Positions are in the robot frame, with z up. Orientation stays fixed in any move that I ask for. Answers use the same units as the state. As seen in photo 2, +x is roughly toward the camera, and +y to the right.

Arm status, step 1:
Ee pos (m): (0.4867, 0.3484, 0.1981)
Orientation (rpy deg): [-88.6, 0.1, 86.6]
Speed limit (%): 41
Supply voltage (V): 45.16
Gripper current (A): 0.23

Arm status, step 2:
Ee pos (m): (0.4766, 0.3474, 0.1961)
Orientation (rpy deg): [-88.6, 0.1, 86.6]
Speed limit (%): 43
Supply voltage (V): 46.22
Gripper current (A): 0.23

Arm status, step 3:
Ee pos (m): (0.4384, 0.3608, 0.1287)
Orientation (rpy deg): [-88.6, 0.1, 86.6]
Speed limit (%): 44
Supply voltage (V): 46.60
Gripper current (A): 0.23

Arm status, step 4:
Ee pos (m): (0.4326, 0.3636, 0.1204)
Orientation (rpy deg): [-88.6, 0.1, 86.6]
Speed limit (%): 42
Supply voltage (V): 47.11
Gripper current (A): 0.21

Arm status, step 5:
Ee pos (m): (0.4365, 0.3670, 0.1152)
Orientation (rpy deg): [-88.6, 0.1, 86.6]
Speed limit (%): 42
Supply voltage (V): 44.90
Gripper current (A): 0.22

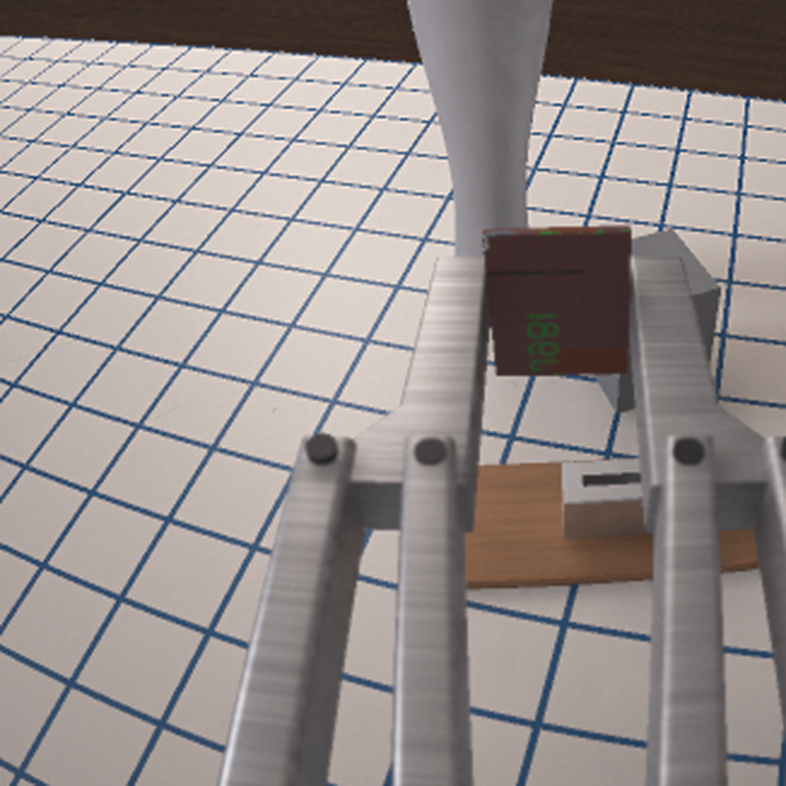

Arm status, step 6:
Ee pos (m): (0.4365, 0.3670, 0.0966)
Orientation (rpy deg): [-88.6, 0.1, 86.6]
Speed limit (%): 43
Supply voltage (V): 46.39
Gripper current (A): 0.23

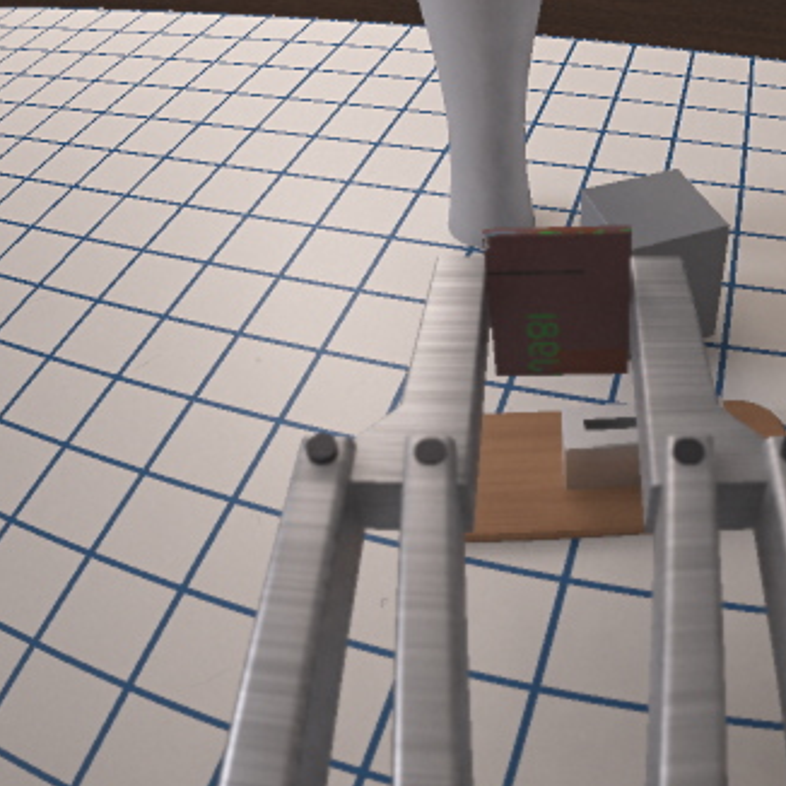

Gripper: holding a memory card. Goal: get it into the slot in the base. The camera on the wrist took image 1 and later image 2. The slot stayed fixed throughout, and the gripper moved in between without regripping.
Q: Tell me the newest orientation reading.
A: [-88.6, 0.1, 86.6]
